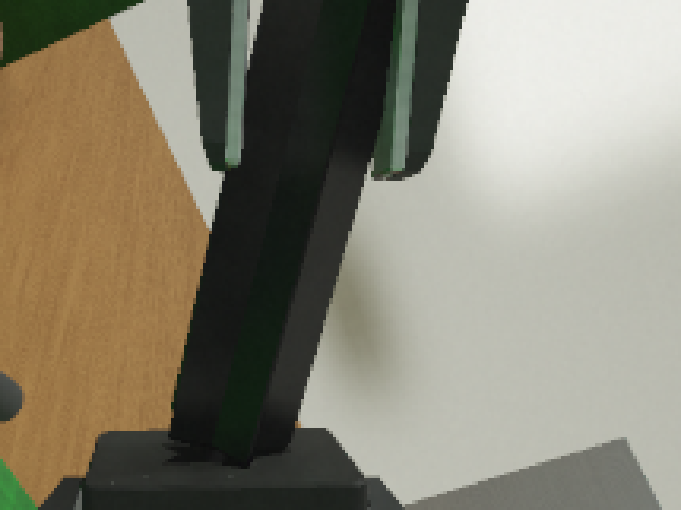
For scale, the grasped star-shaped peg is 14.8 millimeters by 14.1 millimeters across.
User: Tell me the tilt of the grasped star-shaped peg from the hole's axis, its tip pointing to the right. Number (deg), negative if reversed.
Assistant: -14
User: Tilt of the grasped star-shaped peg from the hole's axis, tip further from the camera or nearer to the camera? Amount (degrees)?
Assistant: Further, 10°
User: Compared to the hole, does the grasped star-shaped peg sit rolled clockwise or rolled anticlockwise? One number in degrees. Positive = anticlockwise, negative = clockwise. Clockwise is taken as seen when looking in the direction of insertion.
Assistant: -1
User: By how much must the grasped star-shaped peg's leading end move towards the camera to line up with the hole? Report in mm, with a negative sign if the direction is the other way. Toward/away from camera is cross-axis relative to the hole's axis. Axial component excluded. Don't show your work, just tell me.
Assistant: 0.0
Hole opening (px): (219,453)
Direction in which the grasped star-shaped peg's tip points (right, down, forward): [-0.23, 0.89, 0.39]
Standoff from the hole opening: 1.7 mm
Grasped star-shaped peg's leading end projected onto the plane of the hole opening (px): (222,453)
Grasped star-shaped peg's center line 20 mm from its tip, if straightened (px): (220,259)
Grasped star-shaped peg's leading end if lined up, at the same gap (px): (219,438)
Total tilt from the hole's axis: 17°
